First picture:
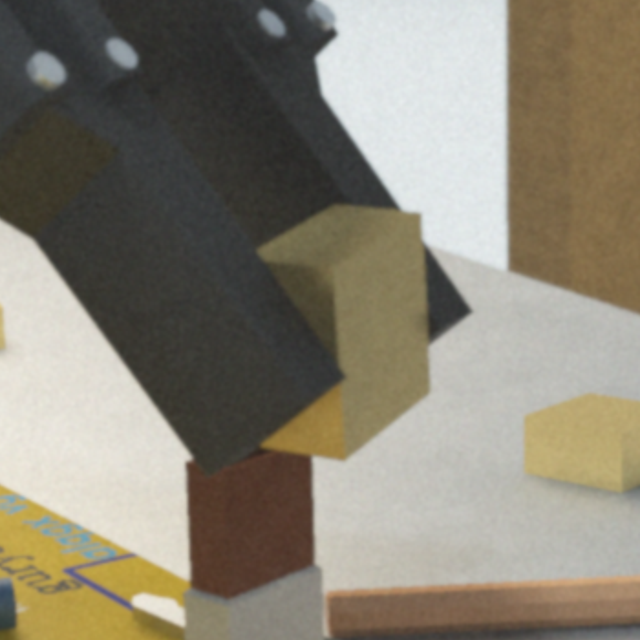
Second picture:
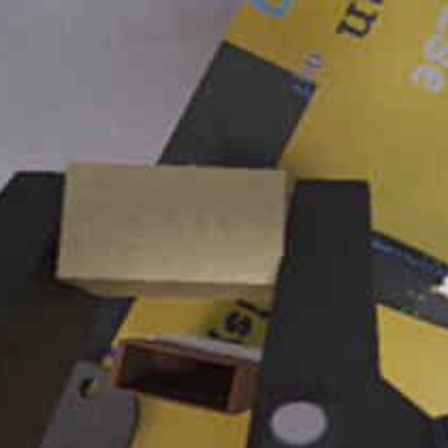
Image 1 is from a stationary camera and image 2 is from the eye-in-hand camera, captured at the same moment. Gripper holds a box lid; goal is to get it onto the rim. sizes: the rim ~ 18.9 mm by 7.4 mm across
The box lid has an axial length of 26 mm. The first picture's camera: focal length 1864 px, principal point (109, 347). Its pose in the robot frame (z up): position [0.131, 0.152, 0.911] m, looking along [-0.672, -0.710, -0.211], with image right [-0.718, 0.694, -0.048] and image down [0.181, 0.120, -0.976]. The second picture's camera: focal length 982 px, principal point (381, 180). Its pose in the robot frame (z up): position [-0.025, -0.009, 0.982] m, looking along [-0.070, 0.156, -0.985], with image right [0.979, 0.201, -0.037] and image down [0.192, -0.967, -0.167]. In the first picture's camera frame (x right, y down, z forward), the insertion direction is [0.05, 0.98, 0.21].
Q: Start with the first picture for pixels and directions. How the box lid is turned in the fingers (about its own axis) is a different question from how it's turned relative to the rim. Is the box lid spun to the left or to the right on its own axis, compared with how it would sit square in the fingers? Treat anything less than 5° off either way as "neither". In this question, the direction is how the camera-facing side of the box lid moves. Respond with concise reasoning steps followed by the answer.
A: Across its leading end, its midline runs from (303, 414) to (389, 427)
Square in the fingers, that would run from (303, 414) to (389, 427)
So it's rolled about 0°
So: neither

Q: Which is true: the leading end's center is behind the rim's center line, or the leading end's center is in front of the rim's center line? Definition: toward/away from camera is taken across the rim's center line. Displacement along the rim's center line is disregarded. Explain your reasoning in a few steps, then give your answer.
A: The first picture: leading end at (346, 420), rim at (249, 450)
The second picture: leading end at (193, 251), rim at (175, 376)
Let g be the gap along the axis, d the offset away from the first picture's camera, and s the offset to the right in the first picture
s ≈ 13.4 mm
In the first picture it looks 3.7 mm out along the axis: 0.96 g + 0.27 d - 0.01 s = 3.7
In the second picture it looks -3.8 mm out along the axis: 0.24 g + 0.9 d + 0.37 s = -3.8
Solving: g = 7.3 mm, d = -11.7 mm
So: in front

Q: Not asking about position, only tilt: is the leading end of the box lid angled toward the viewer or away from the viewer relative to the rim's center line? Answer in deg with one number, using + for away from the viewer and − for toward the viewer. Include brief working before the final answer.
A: If it were straight, the box lid would be seen about 75° from end-on
It's seen about 67° from end-on
Its back end leans 75 - 67 = 8° toward the viewer, so its leading end points away from the viewer
So: 8

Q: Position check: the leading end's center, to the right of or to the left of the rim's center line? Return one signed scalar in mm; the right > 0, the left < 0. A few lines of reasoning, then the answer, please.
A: Leading end at (346, 420), rim at (249, 450)
Gap along the axis ≈ 7.1 mm
Pushed straight on, it lands at (347, 471)
Its miss has a component of 97.0 px to the right
Scale that way ≈ 7.26 px/mm
Offset = 97.0 / 7.26 = 13.4 mm
So: 13.4

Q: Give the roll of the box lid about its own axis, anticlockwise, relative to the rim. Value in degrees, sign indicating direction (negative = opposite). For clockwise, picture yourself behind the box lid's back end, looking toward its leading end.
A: 10

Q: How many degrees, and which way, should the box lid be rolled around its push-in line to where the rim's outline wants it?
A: 10° clockwise.

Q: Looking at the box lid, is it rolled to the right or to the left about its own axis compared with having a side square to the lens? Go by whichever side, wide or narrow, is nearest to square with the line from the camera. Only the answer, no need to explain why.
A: left

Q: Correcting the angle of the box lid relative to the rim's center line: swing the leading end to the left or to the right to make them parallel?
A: left

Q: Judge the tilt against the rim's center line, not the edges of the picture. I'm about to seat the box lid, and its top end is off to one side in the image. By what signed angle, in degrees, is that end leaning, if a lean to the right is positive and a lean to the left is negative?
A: -3°
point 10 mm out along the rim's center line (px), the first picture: (247, 382)
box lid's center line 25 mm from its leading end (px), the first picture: (334, 243)
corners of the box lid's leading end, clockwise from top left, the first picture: (257, 447), (346, 382), (431, 394), (345, 462)
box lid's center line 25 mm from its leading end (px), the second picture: (175, 224)
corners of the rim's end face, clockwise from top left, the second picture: (118, 337), (245, 364), (233, 416), (106, 389)
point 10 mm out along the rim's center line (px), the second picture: (157, 379)
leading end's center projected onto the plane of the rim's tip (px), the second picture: (204, 255)
